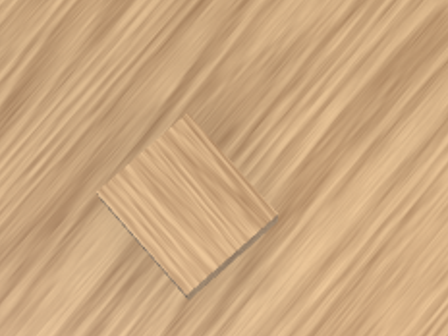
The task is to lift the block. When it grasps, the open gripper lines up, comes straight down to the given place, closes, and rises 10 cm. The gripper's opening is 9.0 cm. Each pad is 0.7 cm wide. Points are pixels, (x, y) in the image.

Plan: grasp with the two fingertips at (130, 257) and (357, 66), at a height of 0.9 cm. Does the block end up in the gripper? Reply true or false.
true
